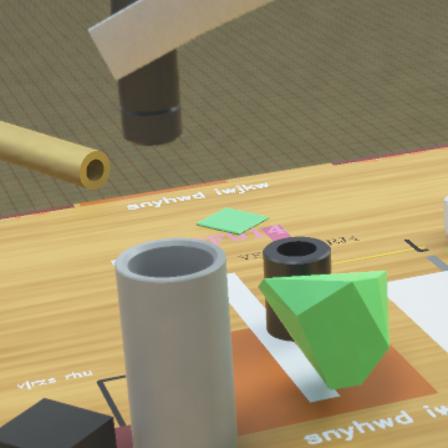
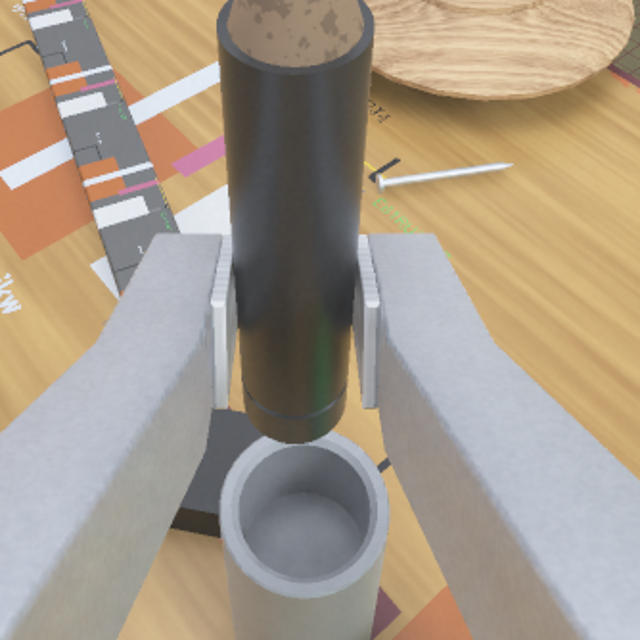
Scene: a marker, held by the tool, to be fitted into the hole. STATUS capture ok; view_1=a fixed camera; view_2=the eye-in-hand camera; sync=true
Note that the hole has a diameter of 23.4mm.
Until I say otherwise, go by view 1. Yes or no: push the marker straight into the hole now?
Yes. It's lined up and straight, so push it straight in.
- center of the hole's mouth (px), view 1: [170, 258]
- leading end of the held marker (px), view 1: [153, 137]
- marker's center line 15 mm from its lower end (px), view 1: [148, 79]
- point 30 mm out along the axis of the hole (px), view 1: [161, 151]
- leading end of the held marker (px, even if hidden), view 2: [294, 398]
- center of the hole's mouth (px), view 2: [304, 505]
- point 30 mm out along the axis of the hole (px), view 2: [305, 419]
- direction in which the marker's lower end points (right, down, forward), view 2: [0.00, 0.74, 0.68]
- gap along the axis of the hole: 34.1 mm
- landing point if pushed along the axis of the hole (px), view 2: [294, 498]
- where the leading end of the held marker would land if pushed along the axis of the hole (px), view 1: [163, 260]
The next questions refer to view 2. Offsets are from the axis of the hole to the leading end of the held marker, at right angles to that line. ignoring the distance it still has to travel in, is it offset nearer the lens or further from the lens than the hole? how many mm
further from the lens, 1.2 mm
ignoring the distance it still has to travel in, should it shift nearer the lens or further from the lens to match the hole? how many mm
nearer the lens, 1.2 mm
